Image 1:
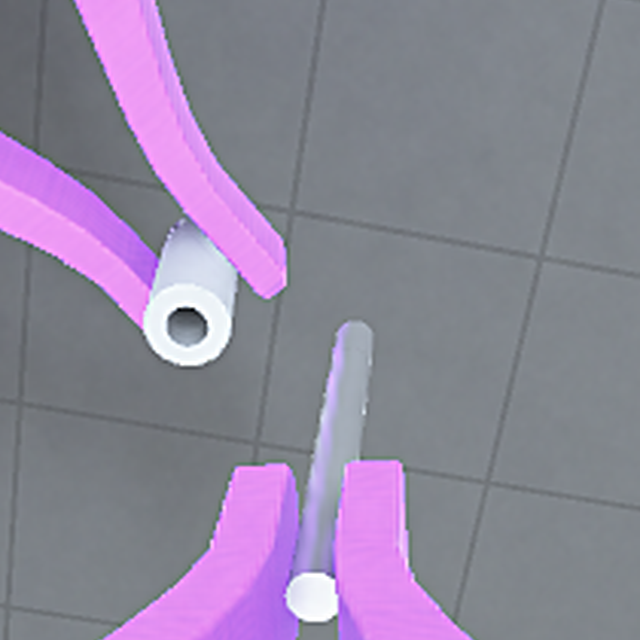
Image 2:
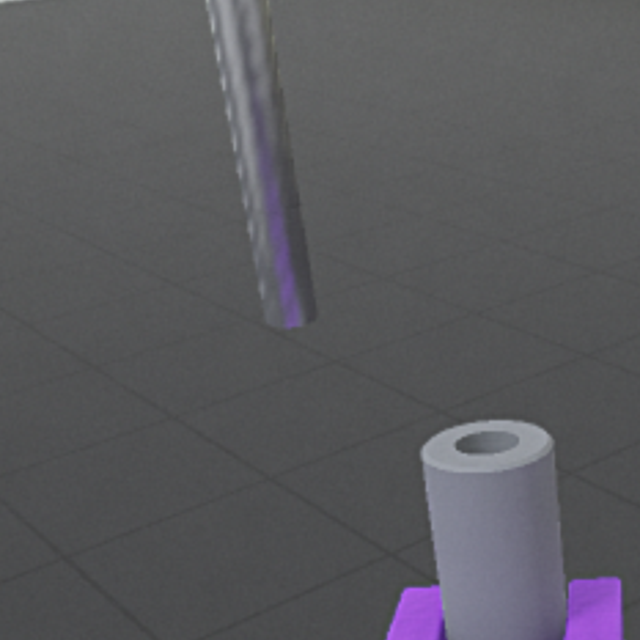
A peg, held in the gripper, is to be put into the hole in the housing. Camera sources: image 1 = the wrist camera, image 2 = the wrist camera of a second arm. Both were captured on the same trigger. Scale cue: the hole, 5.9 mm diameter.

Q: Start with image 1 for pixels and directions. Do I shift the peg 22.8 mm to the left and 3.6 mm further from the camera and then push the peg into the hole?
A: Not yet. Tilt the peg's back end 5 degrees to the right and 2 degrees further from the camera, pivoting on its tip. Then make that move, and slide it straight in.
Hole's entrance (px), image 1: (186, 326)
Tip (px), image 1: (355, 338)
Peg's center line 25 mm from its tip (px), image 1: (344, 409)
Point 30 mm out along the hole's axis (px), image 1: (168, 418)
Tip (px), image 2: (291, 318)
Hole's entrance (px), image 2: (486, 442)
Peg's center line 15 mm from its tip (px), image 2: (263, 154)
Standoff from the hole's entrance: 8.7 mm
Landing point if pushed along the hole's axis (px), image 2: (308, 405)
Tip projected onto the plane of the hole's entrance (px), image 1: (353, 315)
